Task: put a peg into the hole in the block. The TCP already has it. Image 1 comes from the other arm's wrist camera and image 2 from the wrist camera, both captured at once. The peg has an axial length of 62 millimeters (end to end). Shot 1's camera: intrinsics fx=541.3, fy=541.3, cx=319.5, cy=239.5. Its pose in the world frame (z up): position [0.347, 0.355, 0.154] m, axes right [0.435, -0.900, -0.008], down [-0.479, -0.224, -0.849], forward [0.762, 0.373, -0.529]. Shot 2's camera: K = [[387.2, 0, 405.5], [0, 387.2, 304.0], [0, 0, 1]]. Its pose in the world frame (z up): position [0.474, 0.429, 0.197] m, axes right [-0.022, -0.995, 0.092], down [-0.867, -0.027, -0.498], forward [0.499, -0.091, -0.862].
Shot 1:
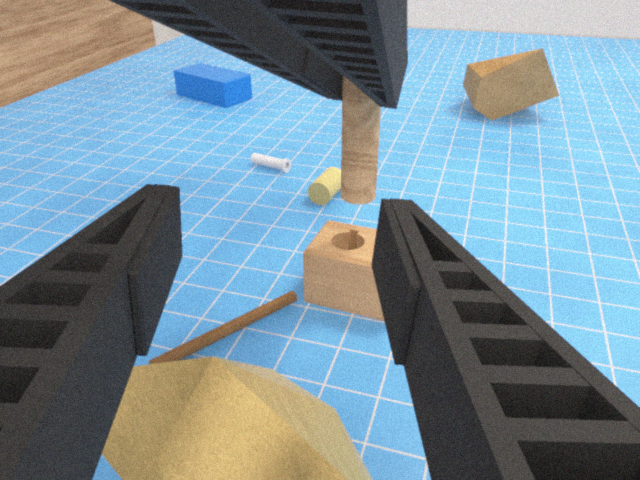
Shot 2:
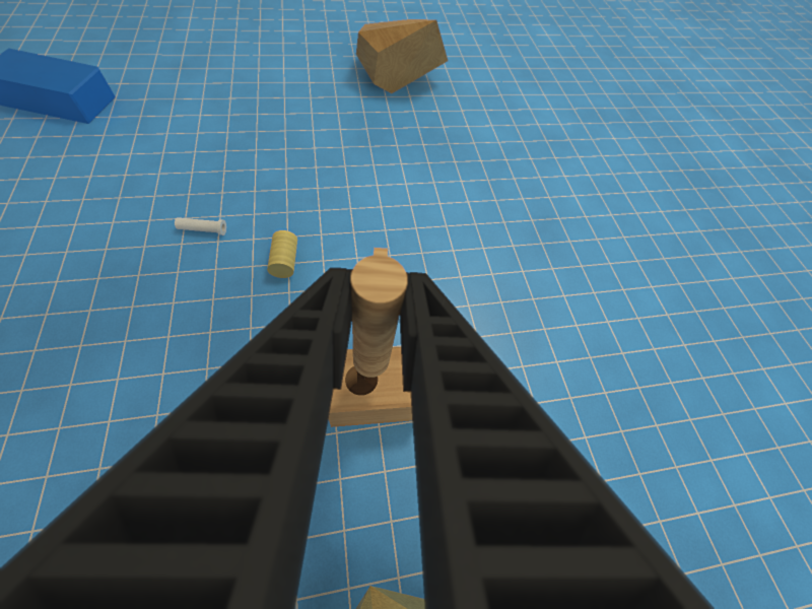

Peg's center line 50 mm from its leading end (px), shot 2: [377, 300]
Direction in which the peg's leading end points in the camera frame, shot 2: [-0.11, 0.46, 0.88]
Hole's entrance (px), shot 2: [361, 379]
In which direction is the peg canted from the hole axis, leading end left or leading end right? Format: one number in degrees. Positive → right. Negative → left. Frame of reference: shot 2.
-1
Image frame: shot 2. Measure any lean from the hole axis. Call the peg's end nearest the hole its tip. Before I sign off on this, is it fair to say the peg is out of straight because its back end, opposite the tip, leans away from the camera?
No
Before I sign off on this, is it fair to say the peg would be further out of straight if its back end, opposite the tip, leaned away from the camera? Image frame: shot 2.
No
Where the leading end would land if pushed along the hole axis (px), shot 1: [356, 242]
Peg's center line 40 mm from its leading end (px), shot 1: [361, 101]
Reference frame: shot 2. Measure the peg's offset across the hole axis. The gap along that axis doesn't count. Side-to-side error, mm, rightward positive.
4.0 mm
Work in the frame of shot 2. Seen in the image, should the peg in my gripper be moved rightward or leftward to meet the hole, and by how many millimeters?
Leftward, 4.0 mm
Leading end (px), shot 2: [371, 359]
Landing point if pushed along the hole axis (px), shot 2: [370, 378]
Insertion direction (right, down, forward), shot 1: [0.01, 0.85, 0.53]
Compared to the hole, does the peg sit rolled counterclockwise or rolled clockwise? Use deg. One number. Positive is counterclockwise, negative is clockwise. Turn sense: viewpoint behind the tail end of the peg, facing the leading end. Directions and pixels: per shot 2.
-6
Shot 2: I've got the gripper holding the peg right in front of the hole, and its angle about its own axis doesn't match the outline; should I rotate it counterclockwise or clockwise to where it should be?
Rotate it 6° counterclockwise.
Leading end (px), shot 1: [358, 195]
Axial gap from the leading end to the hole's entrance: 0.0229 m
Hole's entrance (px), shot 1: [347, 240]
